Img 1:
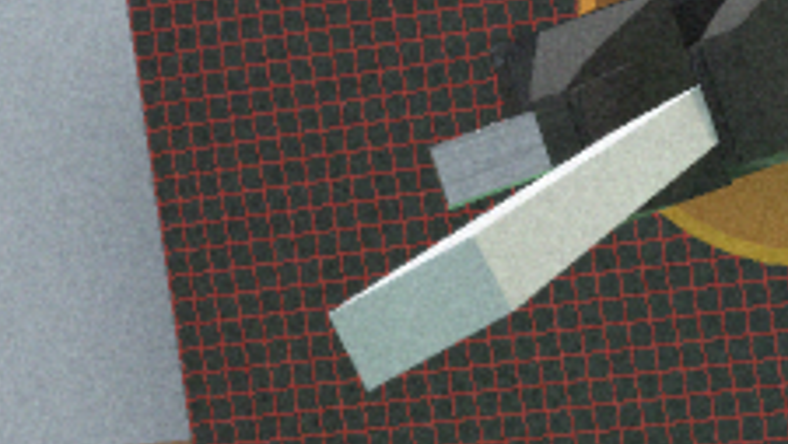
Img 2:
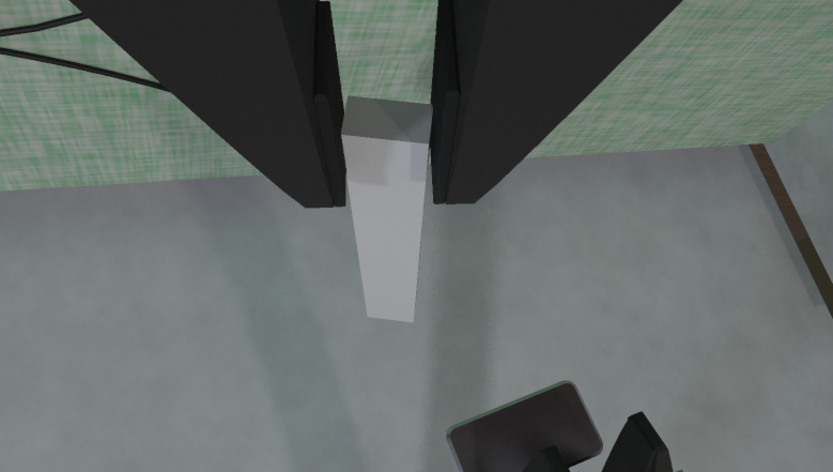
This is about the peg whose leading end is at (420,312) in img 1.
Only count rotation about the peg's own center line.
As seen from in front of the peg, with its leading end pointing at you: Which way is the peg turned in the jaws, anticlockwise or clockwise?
anticlockwise
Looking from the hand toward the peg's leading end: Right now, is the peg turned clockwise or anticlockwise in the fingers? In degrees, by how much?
9° clockwise
